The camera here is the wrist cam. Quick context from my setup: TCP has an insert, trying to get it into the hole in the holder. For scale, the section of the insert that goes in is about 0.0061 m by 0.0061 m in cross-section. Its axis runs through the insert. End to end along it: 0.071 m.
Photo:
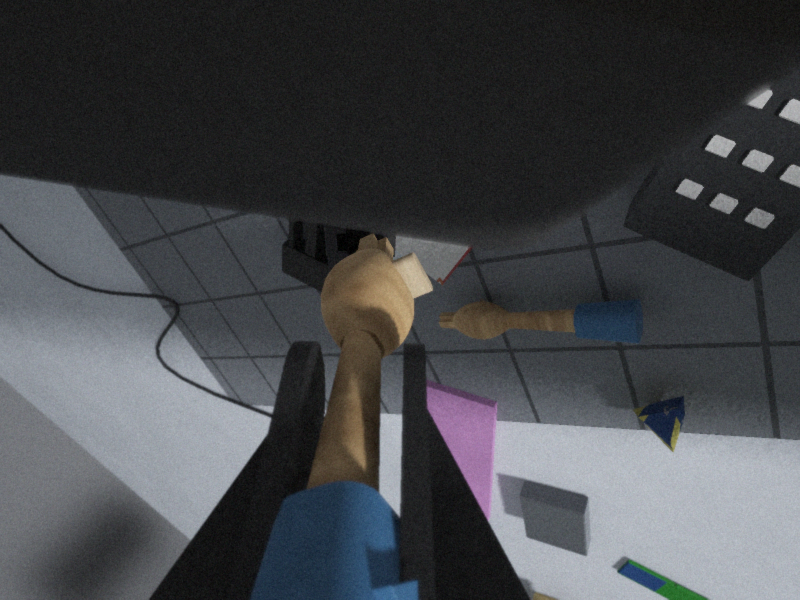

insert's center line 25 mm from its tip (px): [364, 336]
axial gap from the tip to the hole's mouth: 1.3 mm
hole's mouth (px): [356, 243]
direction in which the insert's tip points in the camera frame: [0.02, -0.56, 0.83]
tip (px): [374, 249]

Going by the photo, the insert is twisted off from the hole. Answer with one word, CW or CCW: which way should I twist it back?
CW

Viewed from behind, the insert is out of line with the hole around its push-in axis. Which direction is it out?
Counterclockwise

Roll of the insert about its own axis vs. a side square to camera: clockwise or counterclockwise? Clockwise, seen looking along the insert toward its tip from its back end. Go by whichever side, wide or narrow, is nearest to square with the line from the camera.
counterclockwise

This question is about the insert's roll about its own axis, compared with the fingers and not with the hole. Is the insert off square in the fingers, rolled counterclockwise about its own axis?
yes
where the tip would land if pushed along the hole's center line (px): [375, 245]
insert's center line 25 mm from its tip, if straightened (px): [365, 337]

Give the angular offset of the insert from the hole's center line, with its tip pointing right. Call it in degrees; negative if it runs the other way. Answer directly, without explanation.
+0.4

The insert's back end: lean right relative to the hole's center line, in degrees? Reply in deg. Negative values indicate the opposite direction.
-0.4
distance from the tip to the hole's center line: 3.4 mm
